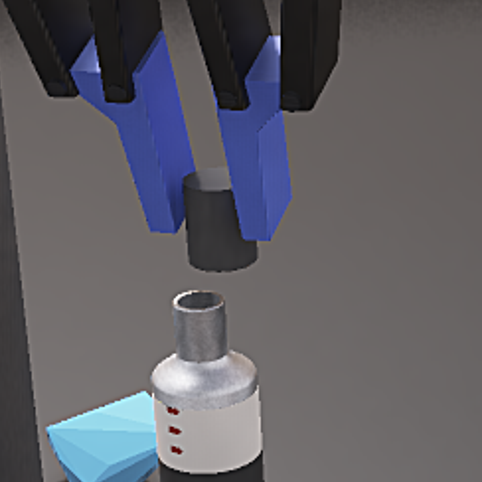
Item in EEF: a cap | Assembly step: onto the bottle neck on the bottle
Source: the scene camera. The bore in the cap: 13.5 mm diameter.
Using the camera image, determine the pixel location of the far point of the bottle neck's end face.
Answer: (197, 290)

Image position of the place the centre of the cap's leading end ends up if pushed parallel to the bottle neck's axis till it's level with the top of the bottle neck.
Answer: (224, 281)

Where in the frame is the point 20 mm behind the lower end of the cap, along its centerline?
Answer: (217, 181)

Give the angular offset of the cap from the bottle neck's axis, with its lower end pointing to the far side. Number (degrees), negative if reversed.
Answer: -1

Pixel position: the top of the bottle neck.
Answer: (198, 300)

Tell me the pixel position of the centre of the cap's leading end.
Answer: (223, 259)

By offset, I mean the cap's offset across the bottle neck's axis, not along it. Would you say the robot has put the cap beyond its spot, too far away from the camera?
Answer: Yes

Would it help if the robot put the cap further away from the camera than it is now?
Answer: No

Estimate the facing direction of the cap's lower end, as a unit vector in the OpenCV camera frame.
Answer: [0.04, 0.87, 0.48]

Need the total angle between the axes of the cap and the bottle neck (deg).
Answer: 1°
